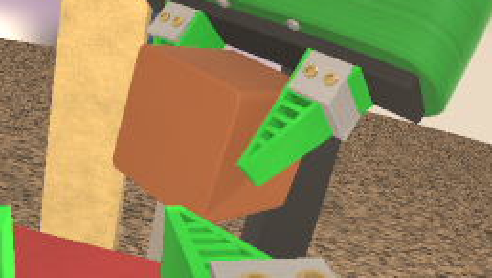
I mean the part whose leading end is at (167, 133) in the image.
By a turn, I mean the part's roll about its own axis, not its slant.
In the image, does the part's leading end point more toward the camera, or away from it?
Toward
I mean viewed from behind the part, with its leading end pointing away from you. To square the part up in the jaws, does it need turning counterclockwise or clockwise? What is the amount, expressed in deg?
Clockwise, 2.9°
